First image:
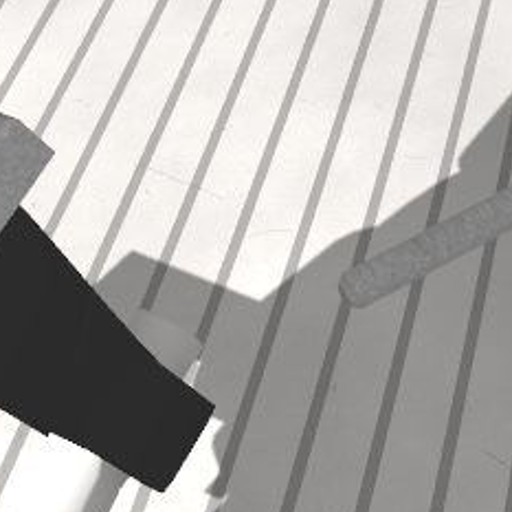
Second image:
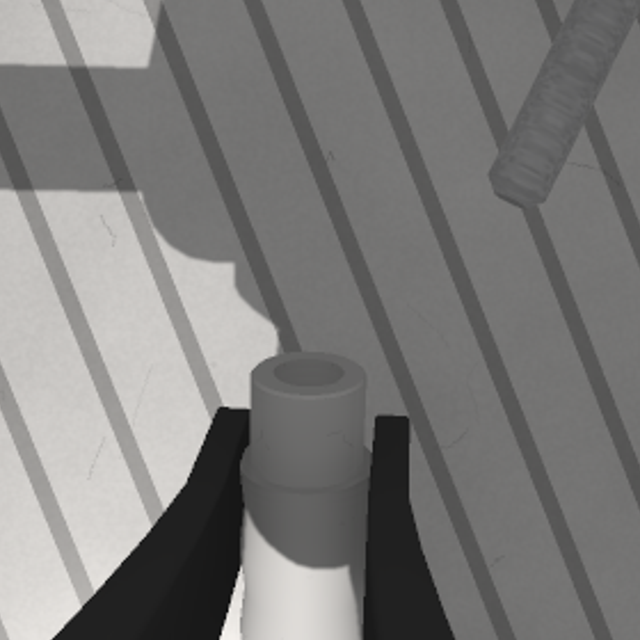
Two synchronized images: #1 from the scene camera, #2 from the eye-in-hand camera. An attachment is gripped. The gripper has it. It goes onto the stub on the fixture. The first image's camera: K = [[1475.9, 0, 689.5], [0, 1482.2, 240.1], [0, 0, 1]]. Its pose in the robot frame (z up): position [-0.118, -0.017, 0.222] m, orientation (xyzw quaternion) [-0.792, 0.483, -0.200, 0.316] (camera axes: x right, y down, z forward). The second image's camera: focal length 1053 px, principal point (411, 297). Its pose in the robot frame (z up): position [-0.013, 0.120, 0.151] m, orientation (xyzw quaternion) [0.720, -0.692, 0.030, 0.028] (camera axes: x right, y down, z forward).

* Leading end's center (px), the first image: (170, 327)
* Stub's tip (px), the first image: (343, 295)
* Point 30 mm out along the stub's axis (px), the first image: (167, 387)
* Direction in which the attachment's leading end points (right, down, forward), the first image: [0.42, -0.84, 0.35]
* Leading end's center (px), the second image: (308, 372)
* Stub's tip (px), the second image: (510, 200)
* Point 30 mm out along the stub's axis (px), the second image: (378, 467)
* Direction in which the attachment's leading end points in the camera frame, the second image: [0.05, -0.94, -0.33]
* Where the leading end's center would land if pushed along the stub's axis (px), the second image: (418, 153)
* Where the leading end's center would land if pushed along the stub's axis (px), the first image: (311, 256)

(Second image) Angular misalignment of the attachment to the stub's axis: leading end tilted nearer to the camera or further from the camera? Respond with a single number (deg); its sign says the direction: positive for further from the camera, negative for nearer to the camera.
-23

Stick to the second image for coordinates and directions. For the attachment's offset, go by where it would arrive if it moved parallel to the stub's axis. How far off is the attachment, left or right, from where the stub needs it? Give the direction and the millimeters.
10 mm left

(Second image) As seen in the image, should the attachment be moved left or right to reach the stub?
Right

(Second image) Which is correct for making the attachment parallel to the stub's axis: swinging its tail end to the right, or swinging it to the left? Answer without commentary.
Left

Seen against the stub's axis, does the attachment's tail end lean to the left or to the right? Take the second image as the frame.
Right

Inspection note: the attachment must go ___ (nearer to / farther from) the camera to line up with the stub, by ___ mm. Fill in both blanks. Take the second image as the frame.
Farther from, 1 mm

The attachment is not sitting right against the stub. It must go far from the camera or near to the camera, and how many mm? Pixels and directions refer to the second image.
Far from the camera, by 1 mm.
